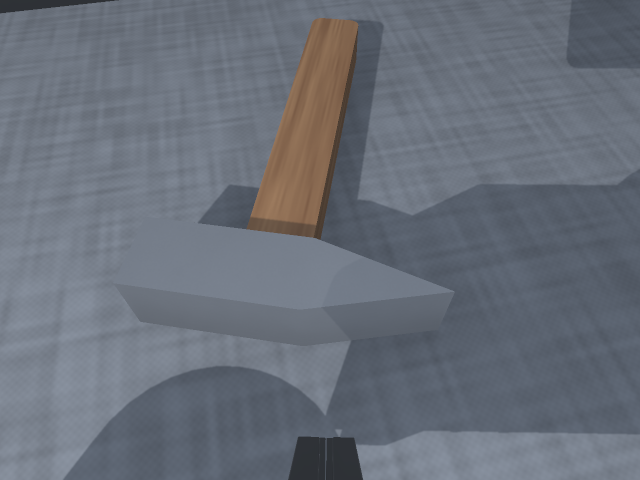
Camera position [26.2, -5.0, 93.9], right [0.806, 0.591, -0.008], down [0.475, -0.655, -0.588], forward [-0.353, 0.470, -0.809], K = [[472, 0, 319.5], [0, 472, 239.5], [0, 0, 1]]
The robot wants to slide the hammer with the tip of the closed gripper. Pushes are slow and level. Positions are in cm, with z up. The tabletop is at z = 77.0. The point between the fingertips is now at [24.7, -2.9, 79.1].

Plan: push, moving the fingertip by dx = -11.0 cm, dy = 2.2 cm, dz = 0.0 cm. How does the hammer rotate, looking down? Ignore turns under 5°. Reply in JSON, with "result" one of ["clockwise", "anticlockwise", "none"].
{"result": "clockwise"}

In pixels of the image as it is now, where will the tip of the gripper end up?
[129, 236]

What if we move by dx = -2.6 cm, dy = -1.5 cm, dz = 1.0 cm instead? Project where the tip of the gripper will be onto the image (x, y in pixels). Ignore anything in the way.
[215, 447]
